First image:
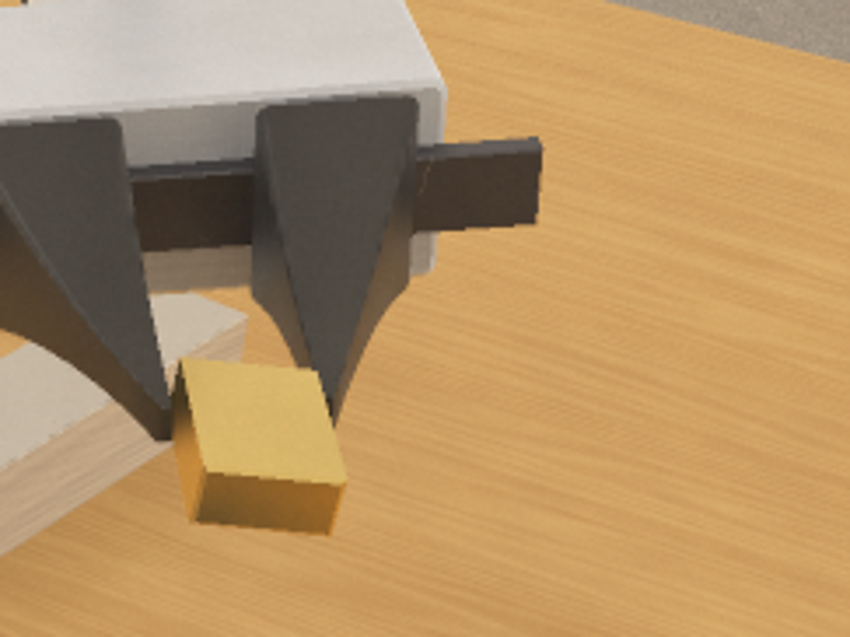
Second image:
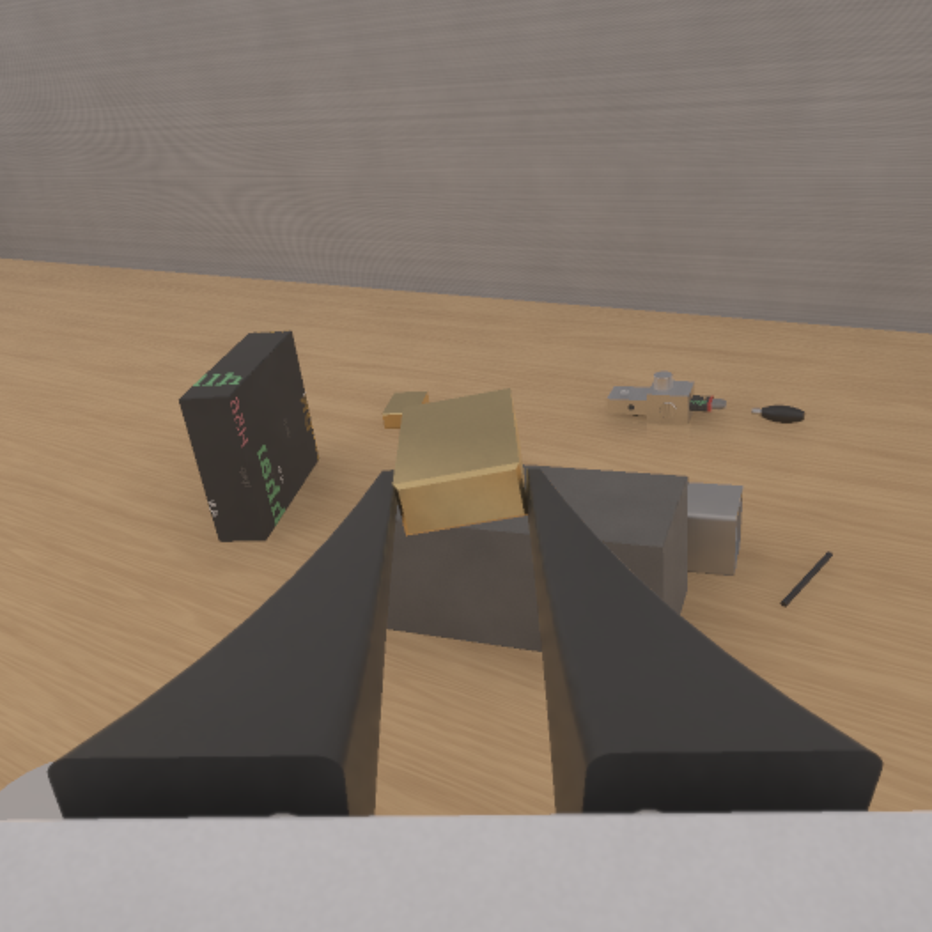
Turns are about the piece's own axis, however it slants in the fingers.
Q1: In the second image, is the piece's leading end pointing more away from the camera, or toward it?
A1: away
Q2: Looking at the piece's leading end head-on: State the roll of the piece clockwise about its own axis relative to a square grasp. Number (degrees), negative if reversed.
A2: 11
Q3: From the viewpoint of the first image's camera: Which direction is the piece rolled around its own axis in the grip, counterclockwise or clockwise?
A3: clockwise
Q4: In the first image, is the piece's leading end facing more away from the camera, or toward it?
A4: toward
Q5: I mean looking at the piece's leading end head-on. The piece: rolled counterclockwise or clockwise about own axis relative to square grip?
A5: clockwise
